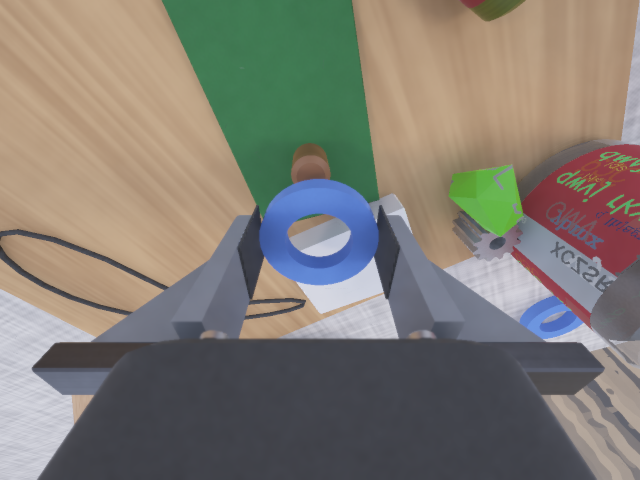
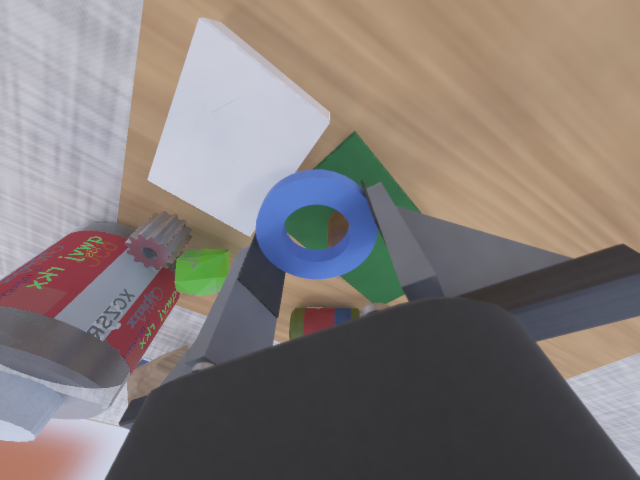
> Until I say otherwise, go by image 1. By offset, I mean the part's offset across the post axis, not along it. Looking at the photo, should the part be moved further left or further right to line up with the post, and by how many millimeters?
Further left, 1.4 mm
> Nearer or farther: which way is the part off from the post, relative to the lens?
Farther
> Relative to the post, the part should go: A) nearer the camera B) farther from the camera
A
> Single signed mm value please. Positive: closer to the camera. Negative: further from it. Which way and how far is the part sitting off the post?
-18.7
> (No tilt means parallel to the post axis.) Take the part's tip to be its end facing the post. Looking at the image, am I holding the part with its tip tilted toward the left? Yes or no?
No
